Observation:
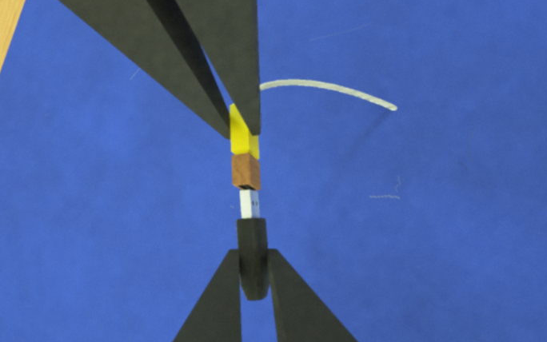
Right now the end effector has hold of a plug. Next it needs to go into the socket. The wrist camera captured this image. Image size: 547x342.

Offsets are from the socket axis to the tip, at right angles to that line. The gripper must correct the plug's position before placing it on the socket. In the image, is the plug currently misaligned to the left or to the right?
To the right
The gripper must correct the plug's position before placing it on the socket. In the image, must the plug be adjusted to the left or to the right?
To the left
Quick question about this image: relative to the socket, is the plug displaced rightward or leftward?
It's displaced rightward.
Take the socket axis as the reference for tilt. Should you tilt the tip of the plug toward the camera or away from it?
away
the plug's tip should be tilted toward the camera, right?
no
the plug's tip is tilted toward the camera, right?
yes
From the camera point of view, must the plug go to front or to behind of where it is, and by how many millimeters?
To front, 3.1 mm
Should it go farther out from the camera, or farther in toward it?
Farther in toward the camera, 3.1 mm.
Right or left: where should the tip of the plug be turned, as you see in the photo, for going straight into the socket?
right
